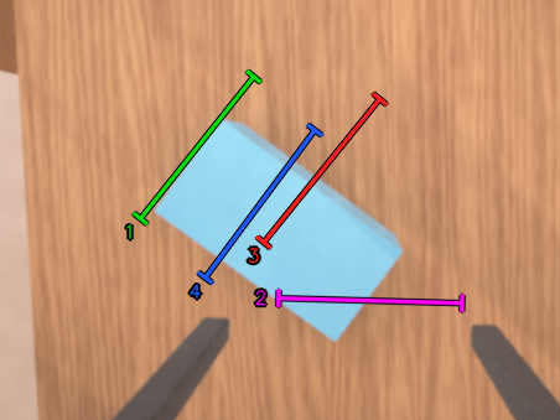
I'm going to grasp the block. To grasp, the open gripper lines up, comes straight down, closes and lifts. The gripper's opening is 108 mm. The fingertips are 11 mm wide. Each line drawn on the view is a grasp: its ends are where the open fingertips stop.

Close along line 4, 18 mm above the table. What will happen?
It's held firmly, and lifts cleanly.
